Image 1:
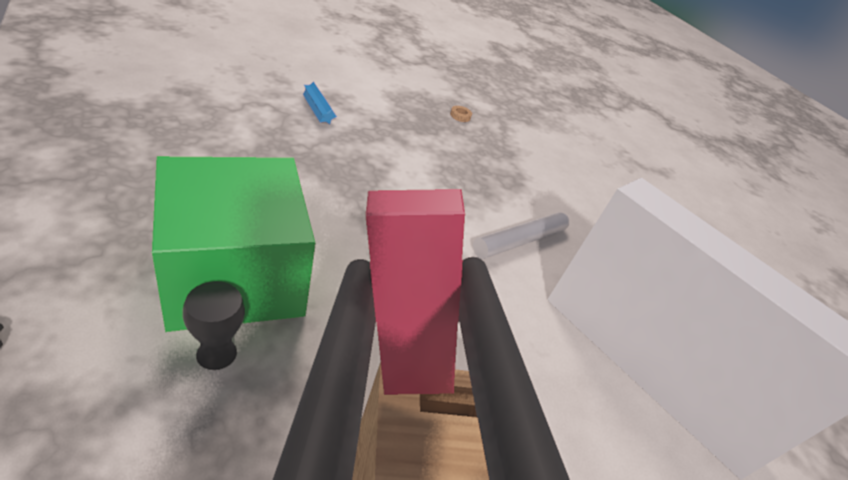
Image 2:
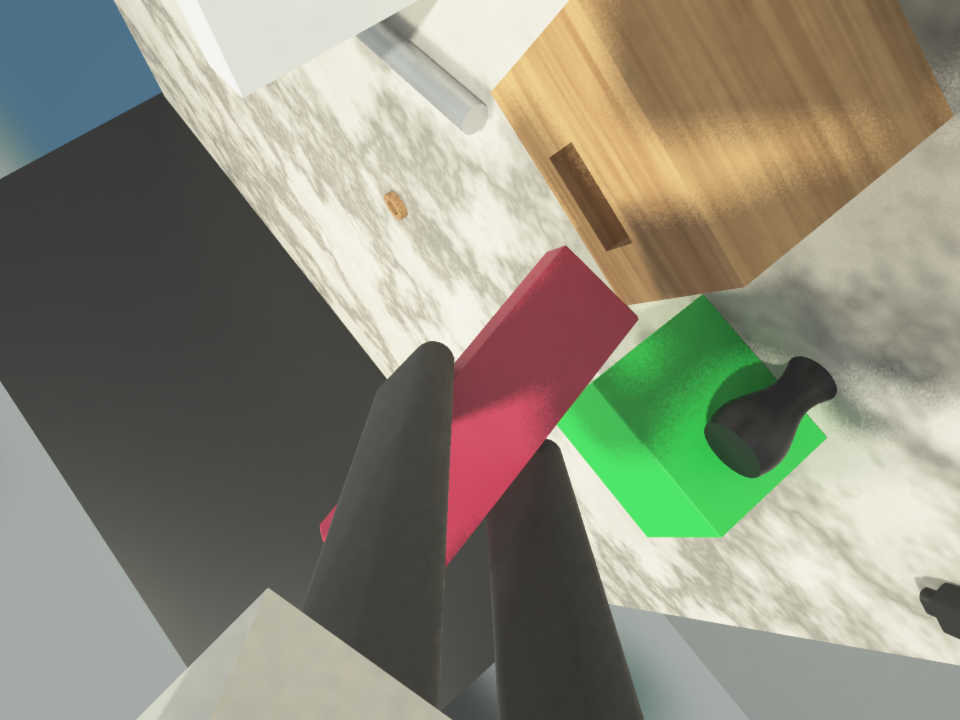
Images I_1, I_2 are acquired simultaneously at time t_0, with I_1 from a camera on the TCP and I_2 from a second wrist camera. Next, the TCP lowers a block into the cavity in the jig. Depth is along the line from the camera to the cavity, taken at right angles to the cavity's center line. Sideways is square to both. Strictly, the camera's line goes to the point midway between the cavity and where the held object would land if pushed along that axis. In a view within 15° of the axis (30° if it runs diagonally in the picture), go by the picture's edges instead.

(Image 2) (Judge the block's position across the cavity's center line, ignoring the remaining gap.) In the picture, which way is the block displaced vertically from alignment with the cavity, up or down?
Down
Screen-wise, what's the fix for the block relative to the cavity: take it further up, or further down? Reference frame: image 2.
Take it further up on the screen.
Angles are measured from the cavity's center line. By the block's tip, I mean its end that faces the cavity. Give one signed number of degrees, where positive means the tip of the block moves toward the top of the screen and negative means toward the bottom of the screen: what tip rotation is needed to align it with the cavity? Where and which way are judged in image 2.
-13.7
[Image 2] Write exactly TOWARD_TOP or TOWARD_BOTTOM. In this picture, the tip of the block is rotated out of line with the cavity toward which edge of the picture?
TOWARD_TOP
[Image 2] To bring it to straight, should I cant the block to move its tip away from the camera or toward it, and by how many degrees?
Tip away from the camera, 3.6°
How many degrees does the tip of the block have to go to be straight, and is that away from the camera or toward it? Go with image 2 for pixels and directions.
3.6°, away from the camera
